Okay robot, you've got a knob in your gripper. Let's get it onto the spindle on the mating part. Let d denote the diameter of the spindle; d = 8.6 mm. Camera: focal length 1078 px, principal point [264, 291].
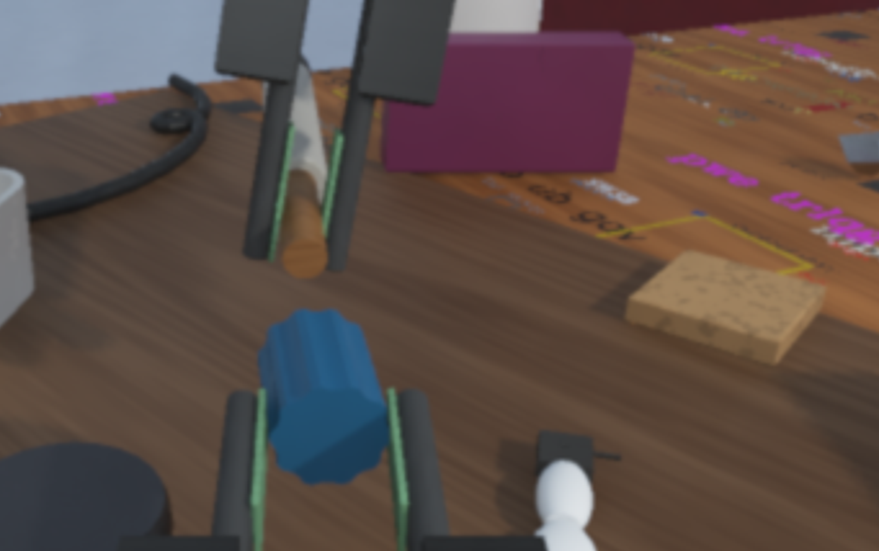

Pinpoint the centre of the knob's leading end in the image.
[312, 355]
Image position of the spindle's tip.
[305, 259]
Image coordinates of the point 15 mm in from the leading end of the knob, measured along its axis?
[323, 404]
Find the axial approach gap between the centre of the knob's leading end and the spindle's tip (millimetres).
24.6
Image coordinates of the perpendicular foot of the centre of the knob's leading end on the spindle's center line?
[311, 324]
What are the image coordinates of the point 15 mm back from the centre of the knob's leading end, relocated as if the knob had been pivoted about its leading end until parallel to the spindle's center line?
[317, 405]
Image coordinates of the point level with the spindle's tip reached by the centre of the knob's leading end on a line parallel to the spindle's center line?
[306, 287]
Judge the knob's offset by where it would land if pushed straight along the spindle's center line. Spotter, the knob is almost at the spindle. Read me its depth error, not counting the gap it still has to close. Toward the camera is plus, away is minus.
-6.3 mm
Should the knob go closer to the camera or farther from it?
Closer
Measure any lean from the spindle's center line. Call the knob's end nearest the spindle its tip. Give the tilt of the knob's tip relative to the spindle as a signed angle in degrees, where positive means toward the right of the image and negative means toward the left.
-4°
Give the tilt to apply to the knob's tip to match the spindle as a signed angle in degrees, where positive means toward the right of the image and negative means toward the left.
+4°
